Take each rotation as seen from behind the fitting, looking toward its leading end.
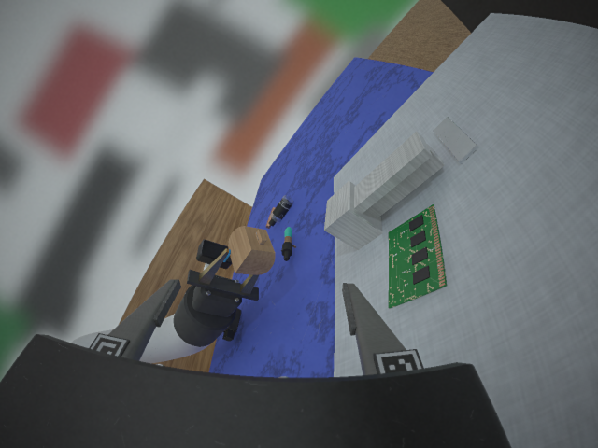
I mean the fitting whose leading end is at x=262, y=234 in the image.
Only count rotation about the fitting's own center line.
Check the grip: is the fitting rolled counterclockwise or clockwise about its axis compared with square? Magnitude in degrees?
Clockwise, 14°

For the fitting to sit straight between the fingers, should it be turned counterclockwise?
Yes
